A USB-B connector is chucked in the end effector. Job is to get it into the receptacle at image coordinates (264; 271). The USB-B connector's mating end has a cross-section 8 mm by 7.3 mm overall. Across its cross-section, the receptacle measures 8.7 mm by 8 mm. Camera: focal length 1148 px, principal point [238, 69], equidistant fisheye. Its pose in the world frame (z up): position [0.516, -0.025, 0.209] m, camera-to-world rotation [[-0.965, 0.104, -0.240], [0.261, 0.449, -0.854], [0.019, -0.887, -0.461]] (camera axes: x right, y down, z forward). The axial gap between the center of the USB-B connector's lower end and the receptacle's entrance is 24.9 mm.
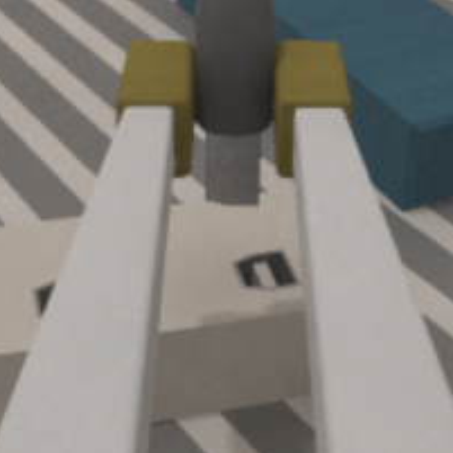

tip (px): [232, 190]
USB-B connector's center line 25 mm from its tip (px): [235, 24]
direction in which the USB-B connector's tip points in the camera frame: [-0.02, 0.89, 0.46]
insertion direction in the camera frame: [-0.02, 0.89, 0.46]
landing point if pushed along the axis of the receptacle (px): [229, 329]
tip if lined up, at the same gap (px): [270, 137]

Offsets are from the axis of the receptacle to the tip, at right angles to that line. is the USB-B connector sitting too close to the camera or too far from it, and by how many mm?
too close to the camera, 14.6 mm

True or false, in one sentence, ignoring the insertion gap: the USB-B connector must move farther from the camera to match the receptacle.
True, it must move farther from the camera.

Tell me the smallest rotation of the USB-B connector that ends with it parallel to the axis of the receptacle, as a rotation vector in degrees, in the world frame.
[0, 0, 0]

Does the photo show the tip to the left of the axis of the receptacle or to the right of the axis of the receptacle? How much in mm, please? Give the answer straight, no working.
left, 5.2 mm

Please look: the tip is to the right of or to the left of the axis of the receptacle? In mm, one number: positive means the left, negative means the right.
+5.2

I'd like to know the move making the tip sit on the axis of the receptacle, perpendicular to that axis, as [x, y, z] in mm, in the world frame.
[-9.1, -12.5, 0.0]

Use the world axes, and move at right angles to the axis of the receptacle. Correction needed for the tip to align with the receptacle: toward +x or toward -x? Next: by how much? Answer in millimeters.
-x, 9.1 mm
